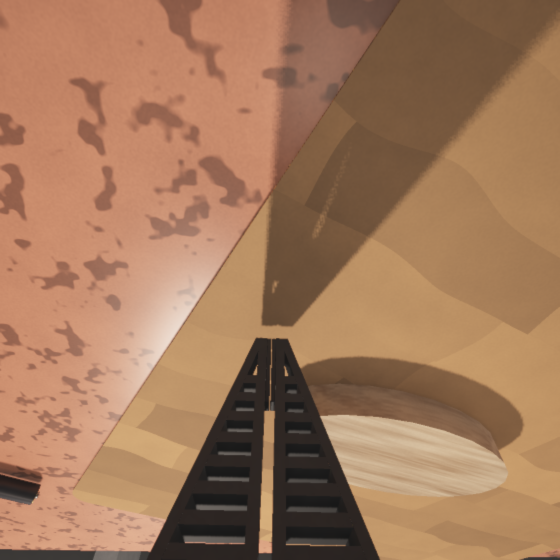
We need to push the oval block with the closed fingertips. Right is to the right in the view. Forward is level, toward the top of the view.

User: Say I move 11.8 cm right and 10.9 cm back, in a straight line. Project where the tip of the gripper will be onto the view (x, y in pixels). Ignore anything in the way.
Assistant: [496, 481]

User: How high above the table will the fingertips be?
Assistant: 0.5 cm

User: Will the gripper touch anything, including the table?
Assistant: Yes.
